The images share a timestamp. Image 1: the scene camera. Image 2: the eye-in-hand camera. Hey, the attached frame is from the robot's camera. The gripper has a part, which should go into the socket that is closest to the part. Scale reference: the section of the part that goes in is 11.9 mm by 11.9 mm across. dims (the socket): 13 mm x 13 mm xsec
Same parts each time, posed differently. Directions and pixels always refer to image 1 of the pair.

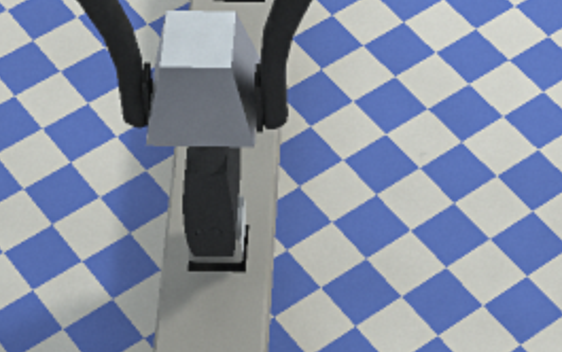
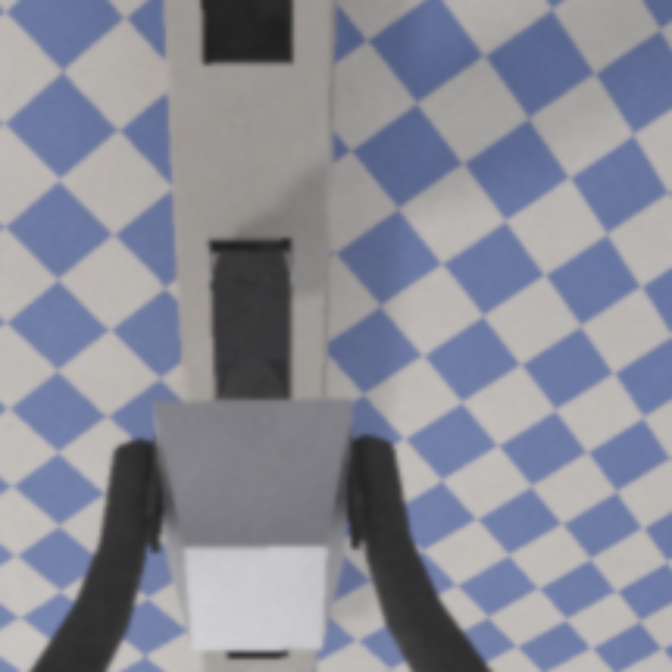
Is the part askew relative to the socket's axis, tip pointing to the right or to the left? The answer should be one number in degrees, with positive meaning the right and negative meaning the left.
0
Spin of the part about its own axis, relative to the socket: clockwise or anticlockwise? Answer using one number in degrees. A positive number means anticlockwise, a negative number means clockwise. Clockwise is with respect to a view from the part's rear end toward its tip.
0
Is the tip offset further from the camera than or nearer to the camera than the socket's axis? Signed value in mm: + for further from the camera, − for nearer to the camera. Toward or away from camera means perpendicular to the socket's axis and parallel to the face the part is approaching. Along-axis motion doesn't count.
0.0
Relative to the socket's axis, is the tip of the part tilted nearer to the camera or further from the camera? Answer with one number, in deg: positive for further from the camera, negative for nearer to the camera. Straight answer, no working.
0

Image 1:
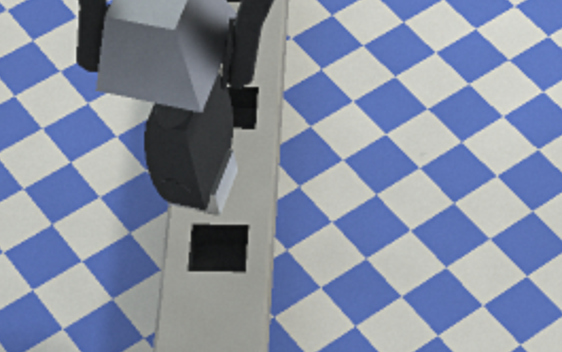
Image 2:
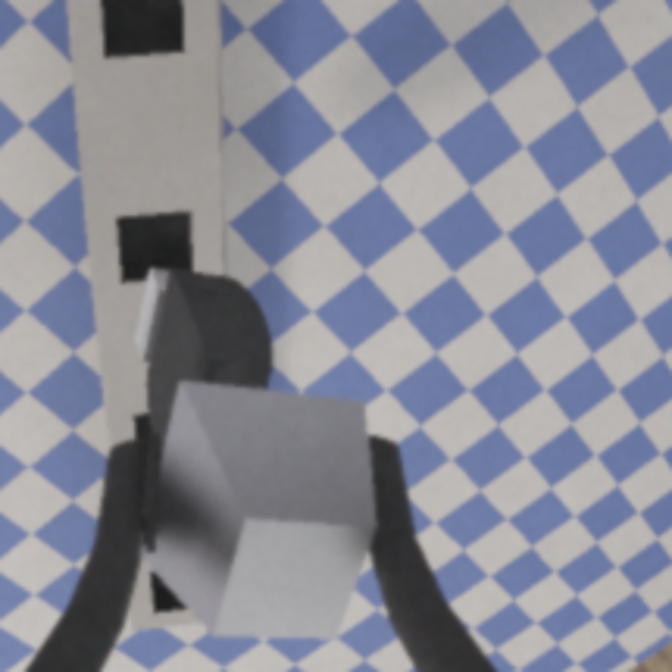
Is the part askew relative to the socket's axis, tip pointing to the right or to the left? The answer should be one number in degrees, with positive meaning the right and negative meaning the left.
+5
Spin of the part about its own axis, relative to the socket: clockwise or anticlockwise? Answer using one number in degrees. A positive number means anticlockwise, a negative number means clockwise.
-16
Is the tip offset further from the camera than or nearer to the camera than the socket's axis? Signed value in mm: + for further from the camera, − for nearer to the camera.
+0.3
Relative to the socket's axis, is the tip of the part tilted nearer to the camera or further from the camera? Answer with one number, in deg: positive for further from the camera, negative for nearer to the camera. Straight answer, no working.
+4

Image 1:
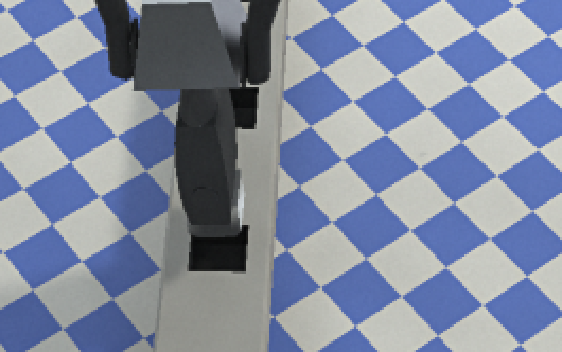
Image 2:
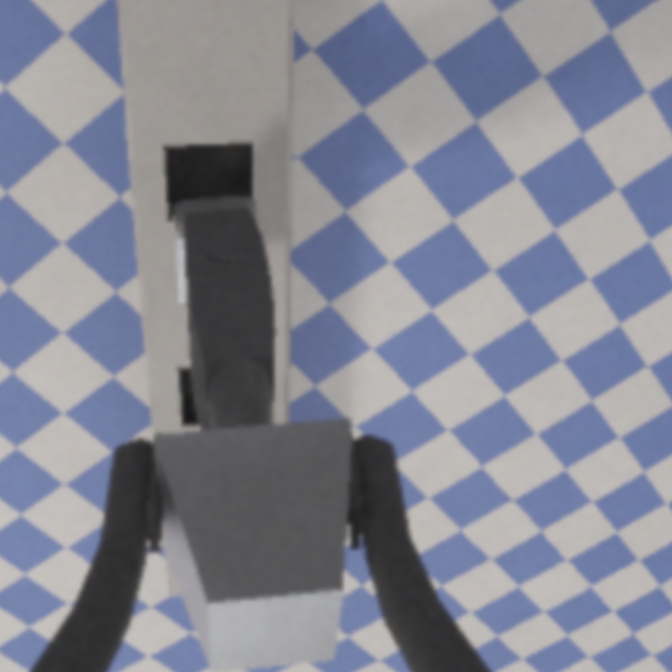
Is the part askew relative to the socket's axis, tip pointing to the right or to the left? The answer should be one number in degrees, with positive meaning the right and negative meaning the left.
+3
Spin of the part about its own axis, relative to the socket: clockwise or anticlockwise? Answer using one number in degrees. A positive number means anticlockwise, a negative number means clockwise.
0
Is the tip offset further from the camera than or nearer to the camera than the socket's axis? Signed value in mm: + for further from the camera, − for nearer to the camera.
+6.1
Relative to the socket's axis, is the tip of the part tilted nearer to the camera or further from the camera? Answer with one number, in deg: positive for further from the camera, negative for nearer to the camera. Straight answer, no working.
-9

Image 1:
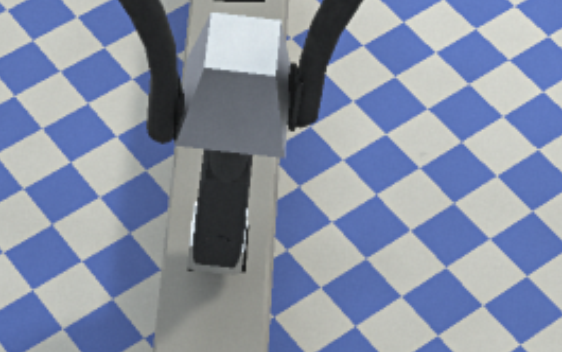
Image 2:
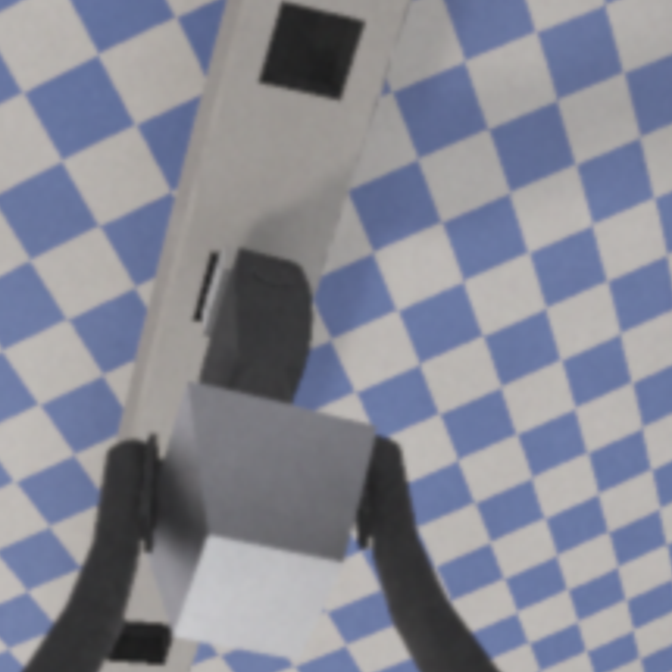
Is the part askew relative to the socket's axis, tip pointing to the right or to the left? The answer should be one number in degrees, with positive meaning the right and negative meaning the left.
-8
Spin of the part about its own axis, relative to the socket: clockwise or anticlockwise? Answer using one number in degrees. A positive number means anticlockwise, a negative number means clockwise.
-1
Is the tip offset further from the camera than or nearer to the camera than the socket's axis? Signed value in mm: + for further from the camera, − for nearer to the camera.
-4.2
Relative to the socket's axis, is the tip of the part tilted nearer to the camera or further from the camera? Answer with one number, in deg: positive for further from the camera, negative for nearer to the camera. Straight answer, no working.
0
